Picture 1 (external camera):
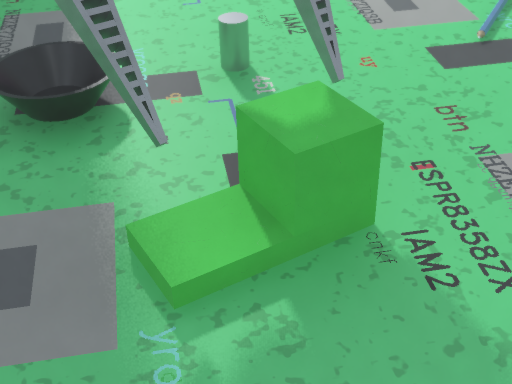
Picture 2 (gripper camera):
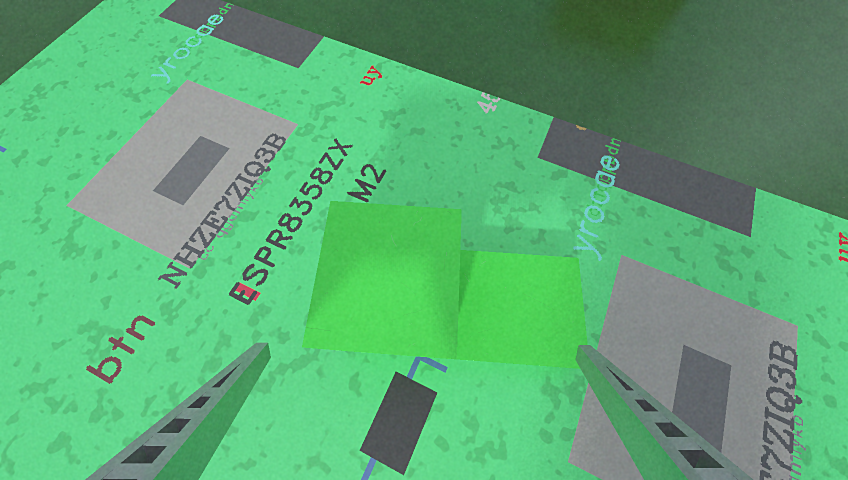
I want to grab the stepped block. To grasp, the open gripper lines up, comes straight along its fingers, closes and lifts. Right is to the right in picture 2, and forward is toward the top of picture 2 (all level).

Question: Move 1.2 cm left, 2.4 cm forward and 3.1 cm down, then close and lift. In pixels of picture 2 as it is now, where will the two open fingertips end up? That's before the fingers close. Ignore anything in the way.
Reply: [282, 297] and [512, 299]

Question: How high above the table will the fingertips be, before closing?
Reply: 2.7 cm

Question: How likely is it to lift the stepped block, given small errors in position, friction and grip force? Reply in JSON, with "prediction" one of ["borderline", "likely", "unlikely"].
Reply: {"prediction": "likely"}

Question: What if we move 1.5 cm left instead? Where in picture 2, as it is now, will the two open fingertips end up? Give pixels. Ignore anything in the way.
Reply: [228, 350] and [535, 352]

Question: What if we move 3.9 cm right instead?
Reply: [379, 350] and [686, 352]

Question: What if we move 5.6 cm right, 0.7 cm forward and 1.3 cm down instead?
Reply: [426, 333] and [698, 335]

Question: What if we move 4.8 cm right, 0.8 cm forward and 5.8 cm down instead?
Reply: [411, 336] and [614, 338]

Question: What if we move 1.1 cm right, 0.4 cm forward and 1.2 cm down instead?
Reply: [313, 340] and [590, 342]

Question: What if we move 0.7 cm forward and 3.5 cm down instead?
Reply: [306, 335] and [539, 336]

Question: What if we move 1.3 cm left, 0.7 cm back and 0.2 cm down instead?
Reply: [231, 371] and [541, 374]

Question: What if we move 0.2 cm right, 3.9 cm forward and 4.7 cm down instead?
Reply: [326, 274] and [528, 276]
